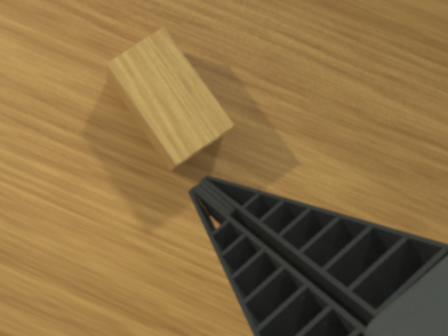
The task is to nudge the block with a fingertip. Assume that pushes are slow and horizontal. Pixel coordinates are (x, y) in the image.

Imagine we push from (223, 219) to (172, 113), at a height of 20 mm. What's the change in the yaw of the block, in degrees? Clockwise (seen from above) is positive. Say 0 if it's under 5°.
0
